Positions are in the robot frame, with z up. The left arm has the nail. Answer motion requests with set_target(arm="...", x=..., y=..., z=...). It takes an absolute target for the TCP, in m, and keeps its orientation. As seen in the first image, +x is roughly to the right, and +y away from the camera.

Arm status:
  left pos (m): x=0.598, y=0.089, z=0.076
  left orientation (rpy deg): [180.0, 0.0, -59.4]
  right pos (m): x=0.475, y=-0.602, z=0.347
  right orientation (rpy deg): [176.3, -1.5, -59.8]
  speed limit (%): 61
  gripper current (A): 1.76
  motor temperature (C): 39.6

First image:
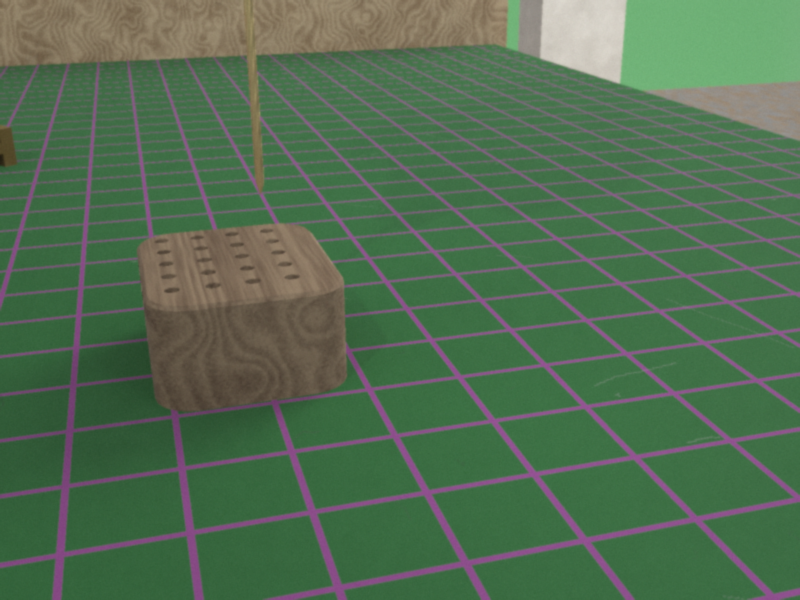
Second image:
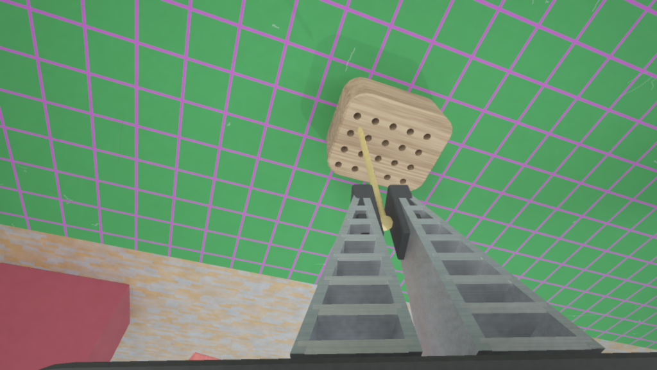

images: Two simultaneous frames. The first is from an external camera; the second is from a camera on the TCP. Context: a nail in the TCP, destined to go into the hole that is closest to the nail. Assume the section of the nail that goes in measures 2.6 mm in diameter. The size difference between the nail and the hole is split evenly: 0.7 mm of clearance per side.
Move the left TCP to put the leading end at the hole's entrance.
set_target(arm="left", x=0.599, y=0.089, z=0.064)
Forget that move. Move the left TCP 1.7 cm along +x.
set_target(arm="left", x=0.615, y=0.089, z=0.076)
